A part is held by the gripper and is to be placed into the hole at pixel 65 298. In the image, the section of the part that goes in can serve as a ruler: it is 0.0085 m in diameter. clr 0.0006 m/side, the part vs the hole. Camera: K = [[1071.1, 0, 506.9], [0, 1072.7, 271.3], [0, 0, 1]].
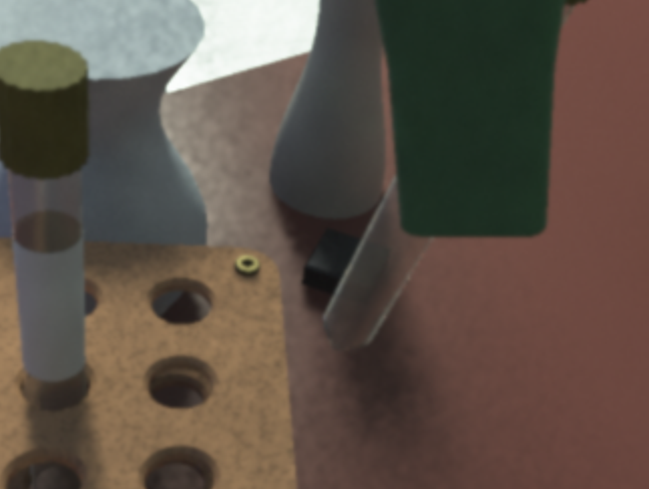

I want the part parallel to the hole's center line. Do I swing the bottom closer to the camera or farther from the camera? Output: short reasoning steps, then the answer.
Bottom at [338, 345]
30 mm back along its center line: [389, 253]
If it were straight, that would be at [365, 203]
The difference has a component of 39.8 px closer to the camera
At about 4.55 px/mm, that's 39.8 / 4.55 = 8.7 mm
Its top leans asin(8.7 / 30) = 17° that way, so its bottom points farther from the camera
Answer: closer
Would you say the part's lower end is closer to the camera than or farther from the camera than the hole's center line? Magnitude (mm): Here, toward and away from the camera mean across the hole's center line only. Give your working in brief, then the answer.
Bottom at [338, 345], hole at [65, 298]
Gap along the axis ≈ 2.6 mm
Pushed straight in, it lands at [335, 356]
Its miss has a component of 42.5 px closer to the camera
Scale that way ≈ 4.41 px/mm
Offset = 42.5 / 4.41 = 9.6 mm
Answer: 9.6 mm closer
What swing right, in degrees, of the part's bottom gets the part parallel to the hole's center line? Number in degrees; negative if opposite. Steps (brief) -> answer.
Bottom at [338, 345]
30 mm back along its center line: [389, 253]
If it were straight, that would be at [365, 203]
The difference has a component of 21.6 px right
At about 6.94 px/mm, that's 21.6 / 6.94 = 3.1 mm
Its top leans asin(3.1 / 30) = 6° that way, so its bottom points left
Answer: 6
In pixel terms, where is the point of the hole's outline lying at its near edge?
[61, 319]
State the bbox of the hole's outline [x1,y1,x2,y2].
[32, 277, 97, 319]
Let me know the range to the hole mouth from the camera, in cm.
18.6 cm
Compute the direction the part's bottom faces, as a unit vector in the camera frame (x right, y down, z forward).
[-0.37, 0.49, 0.79]
